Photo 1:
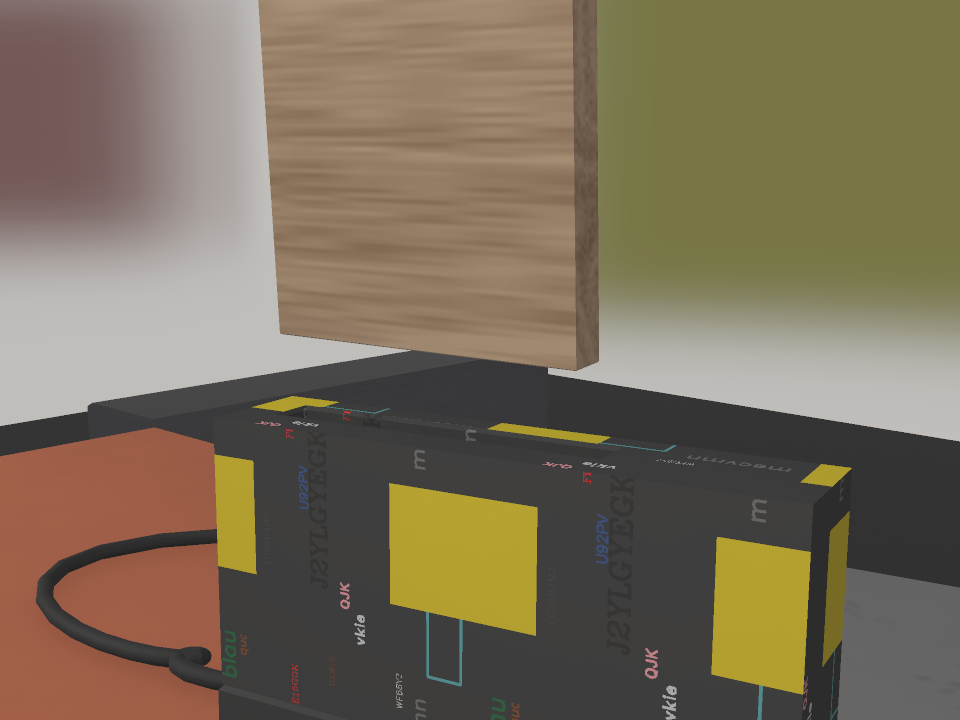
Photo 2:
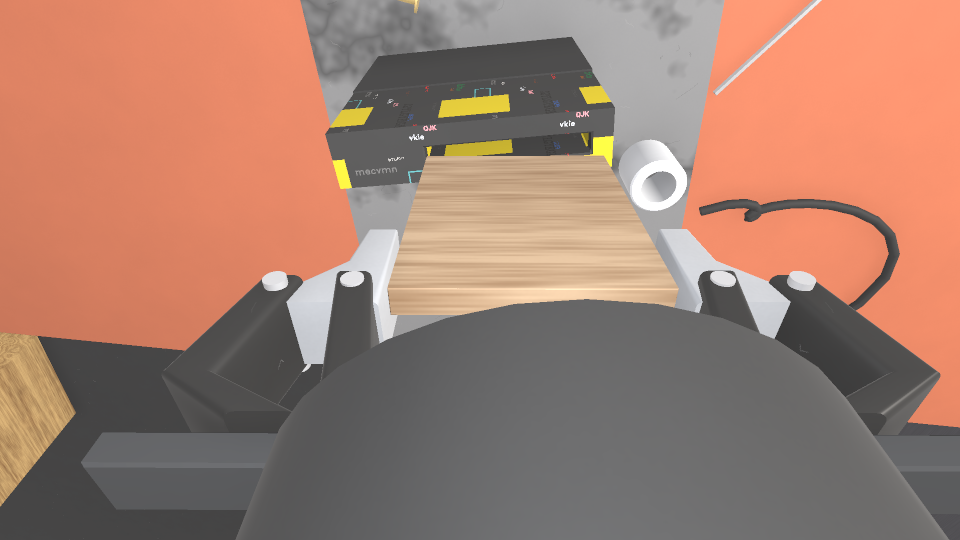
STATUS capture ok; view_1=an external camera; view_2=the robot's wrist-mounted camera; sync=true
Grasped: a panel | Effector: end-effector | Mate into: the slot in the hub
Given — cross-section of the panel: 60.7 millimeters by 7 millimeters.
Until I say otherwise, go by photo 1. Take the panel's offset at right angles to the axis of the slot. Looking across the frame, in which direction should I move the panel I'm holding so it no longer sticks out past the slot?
To the right.
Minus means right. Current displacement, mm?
1.8 mm
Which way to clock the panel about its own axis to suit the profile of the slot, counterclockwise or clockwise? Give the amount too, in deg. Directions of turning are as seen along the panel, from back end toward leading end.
Counterclockwise, 5 degrees
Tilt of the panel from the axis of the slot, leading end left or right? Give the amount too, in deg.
Right, 2 degrees
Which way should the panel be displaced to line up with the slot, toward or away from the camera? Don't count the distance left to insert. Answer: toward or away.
toward
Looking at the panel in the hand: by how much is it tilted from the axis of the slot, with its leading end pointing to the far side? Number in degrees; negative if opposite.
3
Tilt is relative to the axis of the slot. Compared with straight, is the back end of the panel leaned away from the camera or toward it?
Toward the camera
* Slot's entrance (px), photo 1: (439, 429)
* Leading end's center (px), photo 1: (428, 347)
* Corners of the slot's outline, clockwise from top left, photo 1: (280, 413), (306, 406), (617, 447), (598, 457)
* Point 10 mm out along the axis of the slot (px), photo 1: (439, 370)
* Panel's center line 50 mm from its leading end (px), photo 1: (416, 36)
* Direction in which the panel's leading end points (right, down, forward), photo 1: [0.03, 0.97, 0.22]
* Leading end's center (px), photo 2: (514, 165)
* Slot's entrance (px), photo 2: (507, 150)
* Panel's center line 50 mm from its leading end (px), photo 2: (523, 232)
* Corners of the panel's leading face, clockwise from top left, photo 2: (427, 155), (603, 155), (601, 174), (428, 175)
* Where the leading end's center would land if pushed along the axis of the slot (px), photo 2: (513, 149)
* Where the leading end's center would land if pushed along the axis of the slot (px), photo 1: (428, 428)
